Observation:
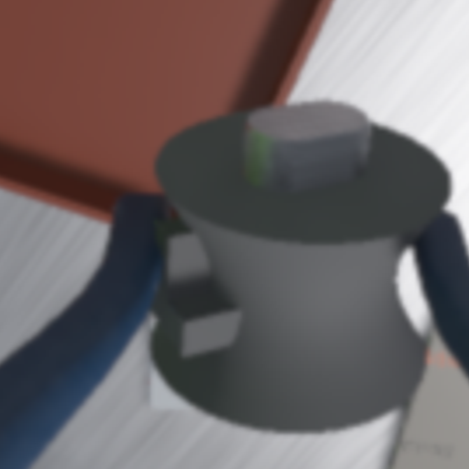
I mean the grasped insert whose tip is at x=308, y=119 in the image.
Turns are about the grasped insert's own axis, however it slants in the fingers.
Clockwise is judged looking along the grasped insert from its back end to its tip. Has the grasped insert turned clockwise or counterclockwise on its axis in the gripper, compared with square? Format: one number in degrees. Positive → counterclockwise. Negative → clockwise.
-28

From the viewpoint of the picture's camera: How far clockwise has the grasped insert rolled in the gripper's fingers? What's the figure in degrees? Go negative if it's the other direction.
-28

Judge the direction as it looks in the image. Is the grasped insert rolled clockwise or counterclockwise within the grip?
counterclockwise

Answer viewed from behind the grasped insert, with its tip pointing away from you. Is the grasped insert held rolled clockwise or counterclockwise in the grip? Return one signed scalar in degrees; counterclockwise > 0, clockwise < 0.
-28
